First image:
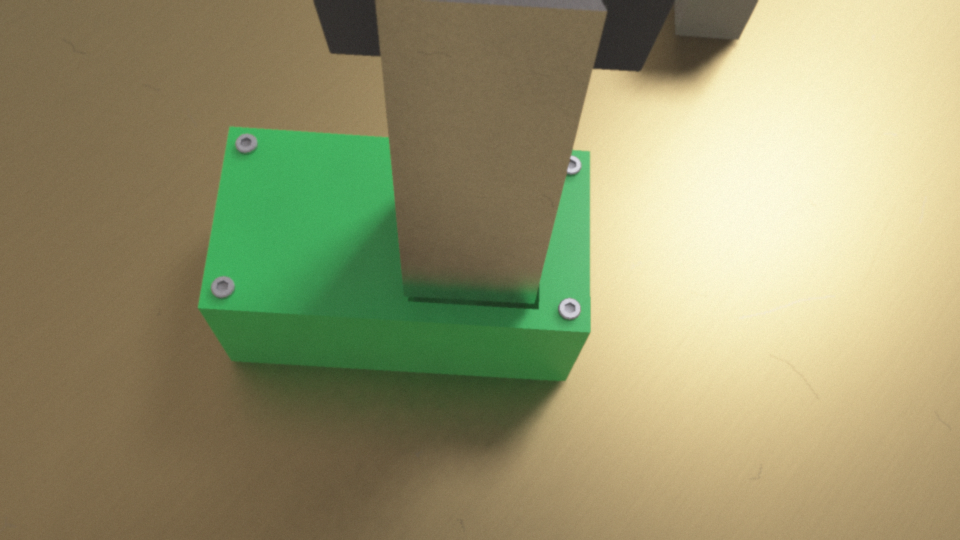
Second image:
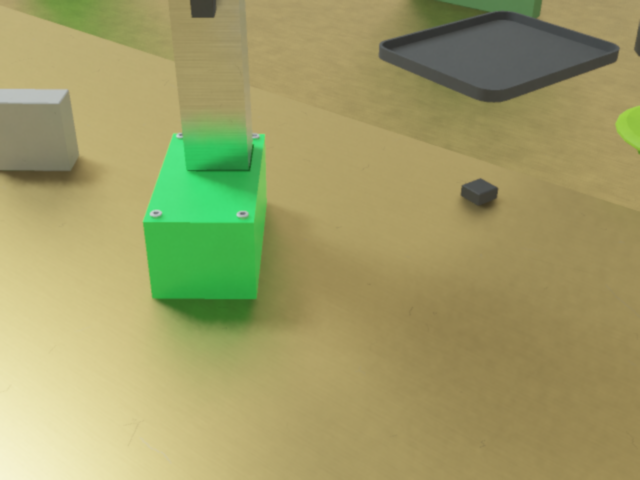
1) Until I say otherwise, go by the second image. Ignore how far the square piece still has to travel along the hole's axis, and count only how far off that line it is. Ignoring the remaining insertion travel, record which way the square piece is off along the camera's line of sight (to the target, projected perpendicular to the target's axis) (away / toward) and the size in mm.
Toward, 1.2 mm
